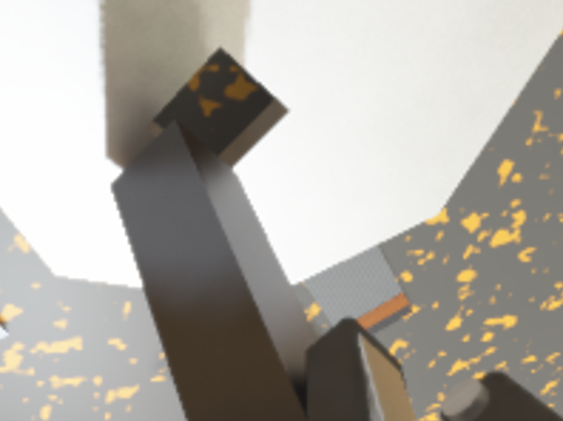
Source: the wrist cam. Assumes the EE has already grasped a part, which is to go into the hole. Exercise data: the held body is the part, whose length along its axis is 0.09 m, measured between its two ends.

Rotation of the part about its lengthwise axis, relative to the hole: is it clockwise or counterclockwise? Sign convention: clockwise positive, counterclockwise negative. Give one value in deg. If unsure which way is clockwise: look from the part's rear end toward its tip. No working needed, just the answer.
2.8
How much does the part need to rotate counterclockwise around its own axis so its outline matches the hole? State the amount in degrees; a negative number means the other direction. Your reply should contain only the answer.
2.8
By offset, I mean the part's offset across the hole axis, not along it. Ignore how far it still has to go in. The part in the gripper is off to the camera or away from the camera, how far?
Away from the camera, 5.3 mm.
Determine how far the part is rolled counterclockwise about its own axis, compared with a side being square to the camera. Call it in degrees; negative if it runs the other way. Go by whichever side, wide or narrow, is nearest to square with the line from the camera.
25.4
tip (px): [174, 178]
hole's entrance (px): [219, 119]
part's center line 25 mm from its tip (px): [208, 261]
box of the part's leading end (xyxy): [108, 118, 237, 232]
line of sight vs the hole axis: 35.7 deg
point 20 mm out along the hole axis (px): [250, 184]
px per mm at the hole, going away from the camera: 4.7
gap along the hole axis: 3.4 mm
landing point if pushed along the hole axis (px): [170, 168]
